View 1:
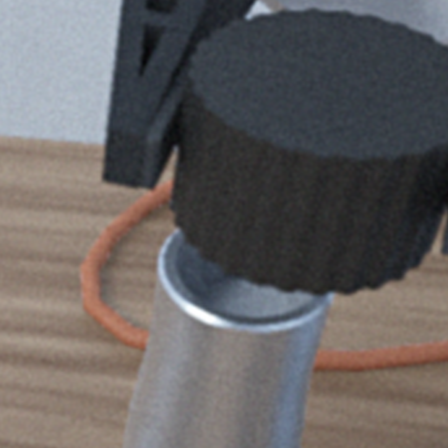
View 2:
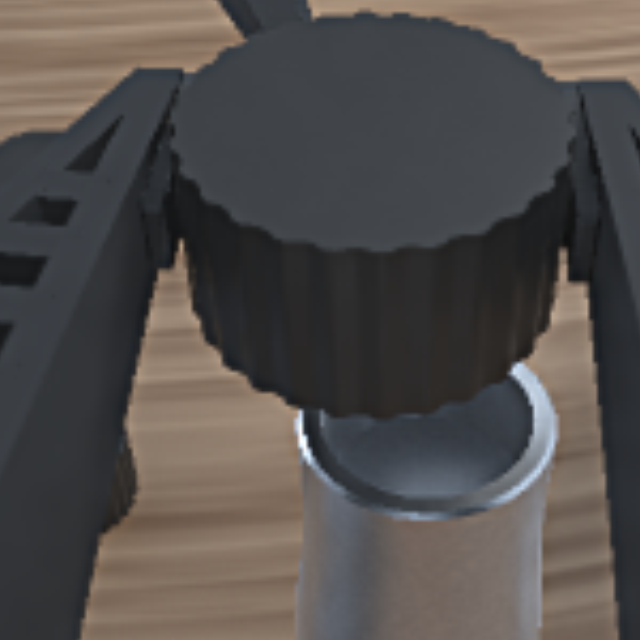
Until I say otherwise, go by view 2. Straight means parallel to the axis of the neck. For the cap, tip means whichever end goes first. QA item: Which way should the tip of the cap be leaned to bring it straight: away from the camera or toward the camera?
The tip should be leaned 2° toward the camera.
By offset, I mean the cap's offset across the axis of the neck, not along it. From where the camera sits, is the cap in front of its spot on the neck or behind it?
behind
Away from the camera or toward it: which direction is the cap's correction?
Toward the camera.
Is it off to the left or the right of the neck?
left
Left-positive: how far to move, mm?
-4.3 mm
